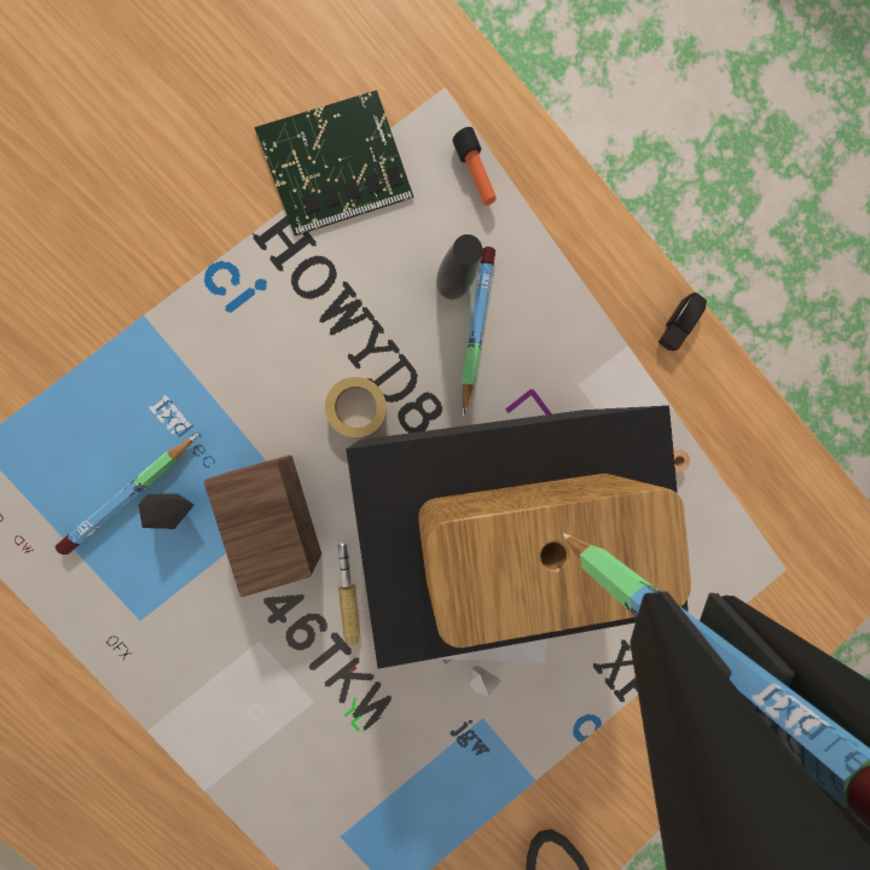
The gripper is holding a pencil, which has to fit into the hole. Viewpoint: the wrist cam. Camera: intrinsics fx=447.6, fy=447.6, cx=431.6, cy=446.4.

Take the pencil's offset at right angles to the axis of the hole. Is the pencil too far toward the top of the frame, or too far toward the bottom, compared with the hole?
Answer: Too far toward the top
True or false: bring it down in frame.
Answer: True
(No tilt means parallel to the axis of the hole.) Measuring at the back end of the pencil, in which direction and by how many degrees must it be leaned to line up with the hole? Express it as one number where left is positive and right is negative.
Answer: +3°
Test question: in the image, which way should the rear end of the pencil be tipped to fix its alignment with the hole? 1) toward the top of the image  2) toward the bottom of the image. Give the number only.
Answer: 1
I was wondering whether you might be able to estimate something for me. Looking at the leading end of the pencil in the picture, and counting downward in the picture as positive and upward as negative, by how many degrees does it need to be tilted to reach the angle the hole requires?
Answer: +6°
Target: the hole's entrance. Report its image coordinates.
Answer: [554, 556]
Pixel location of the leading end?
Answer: [563, 534]
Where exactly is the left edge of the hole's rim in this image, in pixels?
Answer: [541, 557]
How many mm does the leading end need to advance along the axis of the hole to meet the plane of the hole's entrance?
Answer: 4.4 mm
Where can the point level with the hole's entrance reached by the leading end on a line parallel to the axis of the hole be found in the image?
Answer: [559, 531]
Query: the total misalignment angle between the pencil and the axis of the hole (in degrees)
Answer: 7 degrees
